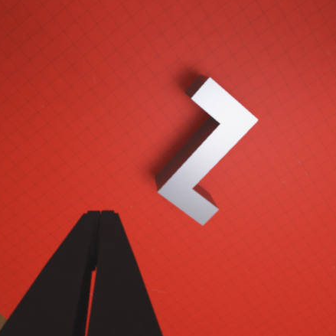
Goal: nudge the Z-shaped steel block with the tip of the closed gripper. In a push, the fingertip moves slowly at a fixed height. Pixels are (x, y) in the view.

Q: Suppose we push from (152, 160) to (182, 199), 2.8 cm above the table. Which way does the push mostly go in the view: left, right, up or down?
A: down

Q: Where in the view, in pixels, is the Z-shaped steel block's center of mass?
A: (201, 151)

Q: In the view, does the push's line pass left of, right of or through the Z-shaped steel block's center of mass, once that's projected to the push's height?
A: Left of it

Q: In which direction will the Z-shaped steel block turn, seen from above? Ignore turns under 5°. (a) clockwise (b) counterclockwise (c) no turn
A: b
